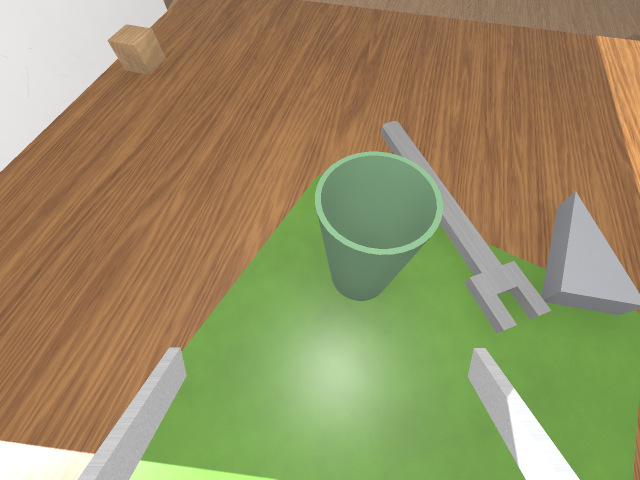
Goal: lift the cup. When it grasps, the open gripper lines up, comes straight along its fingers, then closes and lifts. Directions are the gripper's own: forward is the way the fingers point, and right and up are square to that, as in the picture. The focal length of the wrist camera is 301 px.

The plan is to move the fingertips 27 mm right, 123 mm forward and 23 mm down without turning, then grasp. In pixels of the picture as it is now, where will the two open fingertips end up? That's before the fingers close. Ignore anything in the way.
(290, 270) and (428, 269)

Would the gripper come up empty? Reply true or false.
false

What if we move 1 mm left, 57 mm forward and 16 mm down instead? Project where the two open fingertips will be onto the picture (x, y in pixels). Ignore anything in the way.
(230, 310) and (418, 310)

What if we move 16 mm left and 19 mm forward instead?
(168, 328) and (413, 328)

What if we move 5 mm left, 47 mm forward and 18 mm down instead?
(217, 323) and (415, 323)
